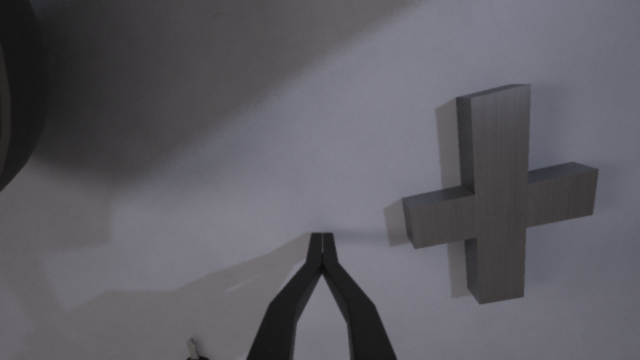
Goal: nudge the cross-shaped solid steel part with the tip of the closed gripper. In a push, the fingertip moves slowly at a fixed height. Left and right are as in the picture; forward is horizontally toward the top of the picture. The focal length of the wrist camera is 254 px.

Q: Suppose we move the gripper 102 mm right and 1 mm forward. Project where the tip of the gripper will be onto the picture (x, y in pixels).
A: (475, 238)

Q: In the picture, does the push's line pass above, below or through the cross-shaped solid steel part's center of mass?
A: Below it

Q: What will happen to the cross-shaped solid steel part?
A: It slides, and turns counterclockwise by about 25° (seen from above).
